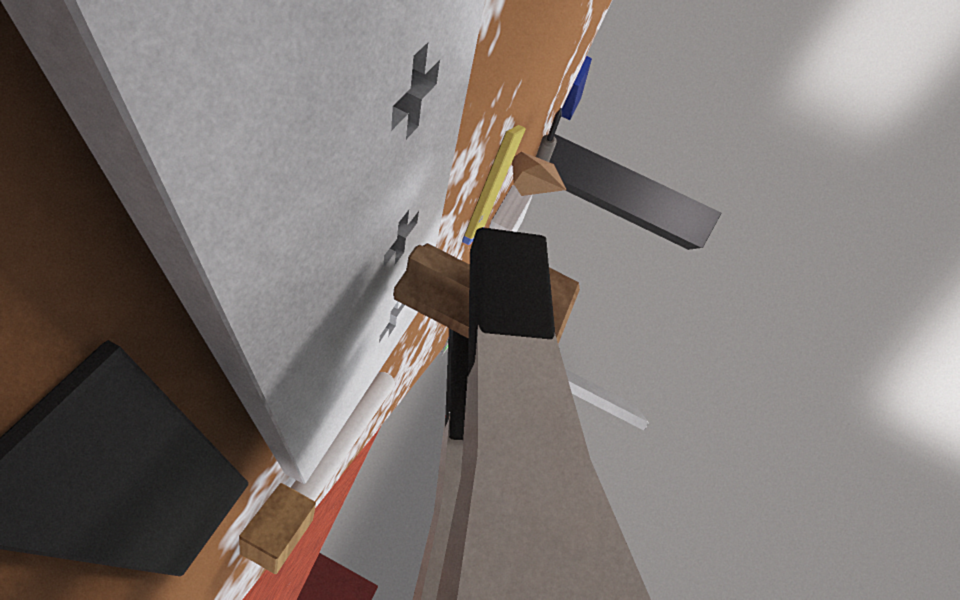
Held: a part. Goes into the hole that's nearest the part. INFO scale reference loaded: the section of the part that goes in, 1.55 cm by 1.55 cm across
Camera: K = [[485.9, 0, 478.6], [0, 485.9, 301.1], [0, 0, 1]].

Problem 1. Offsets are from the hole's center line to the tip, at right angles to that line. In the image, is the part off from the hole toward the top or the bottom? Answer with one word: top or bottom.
bottom
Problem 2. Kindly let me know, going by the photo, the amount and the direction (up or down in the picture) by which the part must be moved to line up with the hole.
Up, 5.6 mm
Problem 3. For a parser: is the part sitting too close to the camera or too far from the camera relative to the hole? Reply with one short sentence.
It is too far from the camera.
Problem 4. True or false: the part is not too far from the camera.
False
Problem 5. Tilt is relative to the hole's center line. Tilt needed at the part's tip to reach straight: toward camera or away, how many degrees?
Away, 2°
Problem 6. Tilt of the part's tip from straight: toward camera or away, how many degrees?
Toward, 2°
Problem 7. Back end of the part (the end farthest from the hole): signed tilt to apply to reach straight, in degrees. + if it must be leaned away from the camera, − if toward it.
-2°
